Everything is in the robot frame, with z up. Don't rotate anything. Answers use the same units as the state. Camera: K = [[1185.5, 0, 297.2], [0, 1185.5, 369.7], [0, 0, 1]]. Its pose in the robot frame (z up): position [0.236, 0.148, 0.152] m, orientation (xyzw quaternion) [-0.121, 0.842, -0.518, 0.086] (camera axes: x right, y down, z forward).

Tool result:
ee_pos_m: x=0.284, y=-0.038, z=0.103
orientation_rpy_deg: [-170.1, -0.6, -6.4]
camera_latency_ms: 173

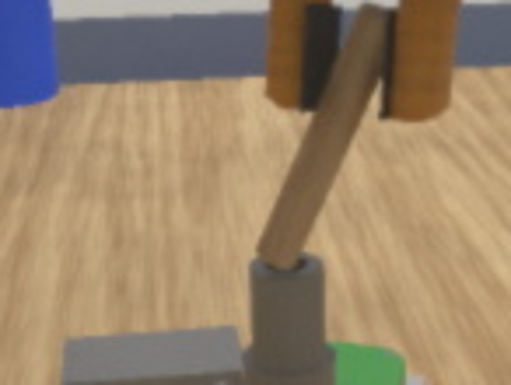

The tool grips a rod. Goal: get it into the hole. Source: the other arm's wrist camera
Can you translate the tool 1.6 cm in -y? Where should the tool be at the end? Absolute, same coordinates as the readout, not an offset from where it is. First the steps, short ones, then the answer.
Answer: Now at x=0.284, y=-0.038, z=0.103
Move by x=0.000, y=-0.016, z=0.000
x: 0.284 + 0.000 = 0.284
y: -0.038 - 0.016 = -0.054
z: 0.103 + 0.000 = 0.103
Final answer: x=0.284, y=-0.054, z=0.103
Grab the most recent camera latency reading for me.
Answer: 173 ms
